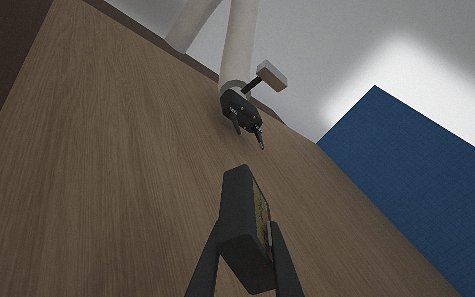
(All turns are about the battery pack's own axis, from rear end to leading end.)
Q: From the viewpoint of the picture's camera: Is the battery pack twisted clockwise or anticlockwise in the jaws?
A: anticlockwise

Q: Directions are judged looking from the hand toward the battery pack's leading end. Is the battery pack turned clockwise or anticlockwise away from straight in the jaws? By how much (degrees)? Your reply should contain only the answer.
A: anticlockwise, 25°

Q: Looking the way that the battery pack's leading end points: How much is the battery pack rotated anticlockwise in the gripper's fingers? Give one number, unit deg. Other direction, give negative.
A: 25
